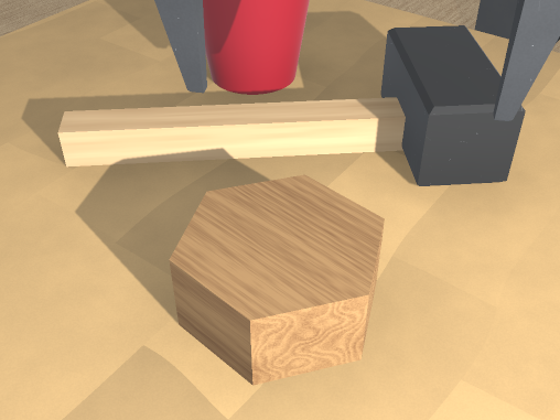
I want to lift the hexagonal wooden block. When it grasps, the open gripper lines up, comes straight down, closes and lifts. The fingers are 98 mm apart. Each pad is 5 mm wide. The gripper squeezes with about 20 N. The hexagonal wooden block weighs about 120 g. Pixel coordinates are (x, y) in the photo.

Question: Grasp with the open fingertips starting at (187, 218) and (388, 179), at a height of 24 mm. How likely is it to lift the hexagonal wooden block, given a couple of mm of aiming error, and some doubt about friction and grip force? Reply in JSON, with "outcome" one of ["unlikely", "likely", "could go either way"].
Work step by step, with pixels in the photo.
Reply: Way in: clear.
The fingers overlap it by 13 mm from their tips.
They only catch its edge, so the first finger pushes it aside.
Answer: {"outcome": "unlikely"}
